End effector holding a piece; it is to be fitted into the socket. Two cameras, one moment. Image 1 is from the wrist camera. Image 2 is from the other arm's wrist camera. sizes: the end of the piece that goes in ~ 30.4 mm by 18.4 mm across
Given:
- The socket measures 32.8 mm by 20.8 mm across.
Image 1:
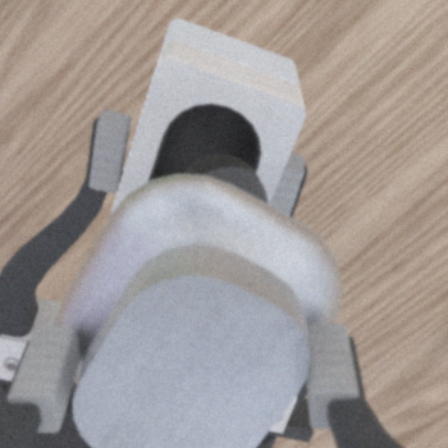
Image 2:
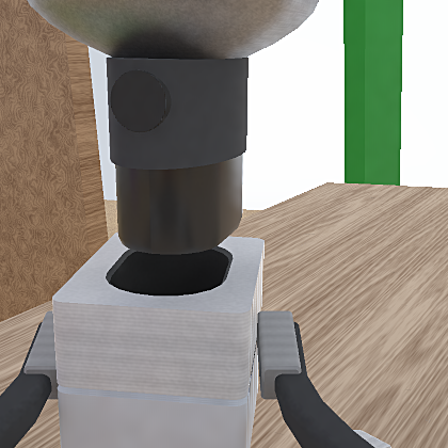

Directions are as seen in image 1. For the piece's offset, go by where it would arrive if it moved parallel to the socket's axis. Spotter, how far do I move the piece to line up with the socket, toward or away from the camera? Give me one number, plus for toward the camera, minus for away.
+5.1 mm
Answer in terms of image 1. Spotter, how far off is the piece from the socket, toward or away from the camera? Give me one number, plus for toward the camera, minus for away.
-5.1 mm
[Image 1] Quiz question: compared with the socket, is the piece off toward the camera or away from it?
Away from it
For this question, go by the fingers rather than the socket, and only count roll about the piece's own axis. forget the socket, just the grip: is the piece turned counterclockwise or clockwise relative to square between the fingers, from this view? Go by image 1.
clockwise
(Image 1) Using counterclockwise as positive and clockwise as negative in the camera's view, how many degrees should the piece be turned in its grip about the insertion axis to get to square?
+31.5°
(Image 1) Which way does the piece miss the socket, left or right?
right
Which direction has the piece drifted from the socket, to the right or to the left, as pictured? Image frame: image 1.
It has drifted to the right.
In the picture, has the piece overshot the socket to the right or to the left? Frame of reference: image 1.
It has overshot to the right.
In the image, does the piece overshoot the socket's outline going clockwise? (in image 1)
Yes.
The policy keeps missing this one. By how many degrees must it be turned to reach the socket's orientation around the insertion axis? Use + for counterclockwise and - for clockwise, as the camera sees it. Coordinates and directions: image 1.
10.6°
